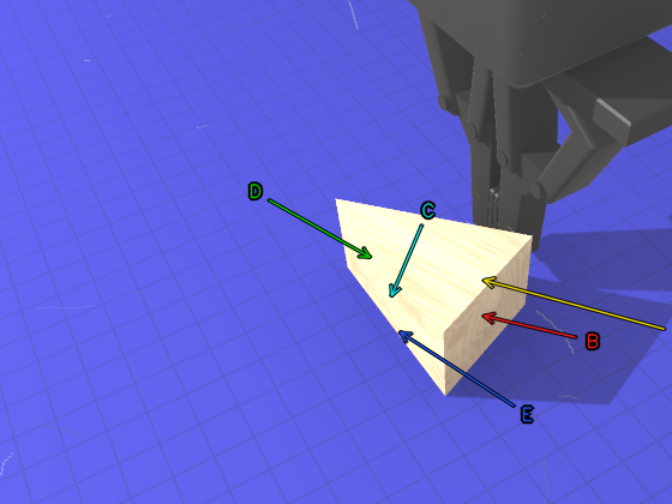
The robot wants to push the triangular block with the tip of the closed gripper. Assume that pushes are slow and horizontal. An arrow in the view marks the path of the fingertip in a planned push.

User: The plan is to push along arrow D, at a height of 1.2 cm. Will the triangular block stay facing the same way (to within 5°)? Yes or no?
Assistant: Yes

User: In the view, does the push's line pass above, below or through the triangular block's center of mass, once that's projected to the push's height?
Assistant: Through it
